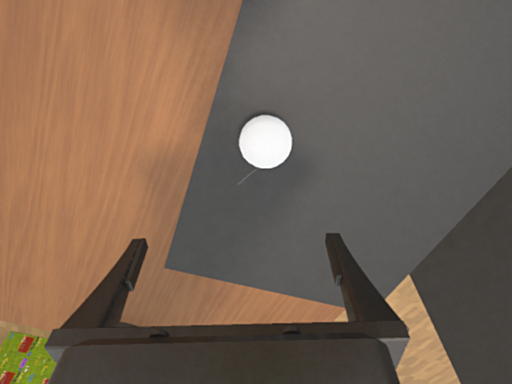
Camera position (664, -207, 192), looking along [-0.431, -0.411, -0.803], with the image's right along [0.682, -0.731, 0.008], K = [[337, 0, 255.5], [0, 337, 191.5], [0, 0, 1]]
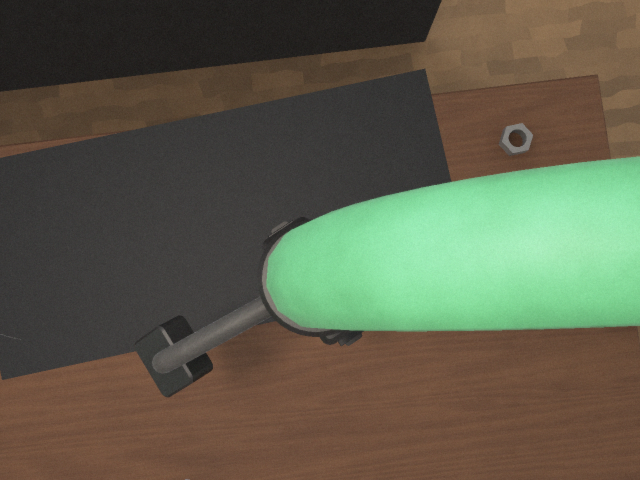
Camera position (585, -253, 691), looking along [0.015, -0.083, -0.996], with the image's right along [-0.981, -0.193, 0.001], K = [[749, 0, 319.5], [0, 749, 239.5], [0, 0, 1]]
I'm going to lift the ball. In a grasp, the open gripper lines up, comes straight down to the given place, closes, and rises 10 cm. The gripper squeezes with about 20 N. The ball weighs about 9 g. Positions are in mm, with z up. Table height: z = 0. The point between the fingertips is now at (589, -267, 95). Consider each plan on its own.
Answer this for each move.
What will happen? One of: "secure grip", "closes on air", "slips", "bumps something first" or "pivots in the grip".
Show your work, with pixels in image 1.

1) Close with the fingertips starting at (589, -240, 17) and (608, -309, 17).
Open fingertips: (205, 116) and (313, 165)
Their height above the table: 17 mm
Way in: clear.
The fingers overlap it by 13 mm from their tips.
Width at the pads: 29 mm
Once gripped, the pads press on it about 10° from head-on.
Weight: about 9 g
Center of mass: (265, 142), 0 mm horizontally from the middle of where it's gripped
The pads can hold that.
Answer: secure grip

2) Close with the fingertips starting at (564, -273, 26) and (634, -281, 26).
Open fingertips: (220, 186) and (318, 113)
Their height above the table: 26 mm
Way in: clear.
The fingers overlap it by 4 mm from their tips.
They meet a corner or a slope.
That's too steep for friction to hold.
Answer: slips

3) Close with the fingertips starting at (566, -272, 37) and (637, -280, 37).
Open fingertips: (220, 193) and (323, 117)
Their height above the table: 37 mm
Way in: clear.
Between the pads: nothing. They close 7 mm short of it.
Answer: closes on air
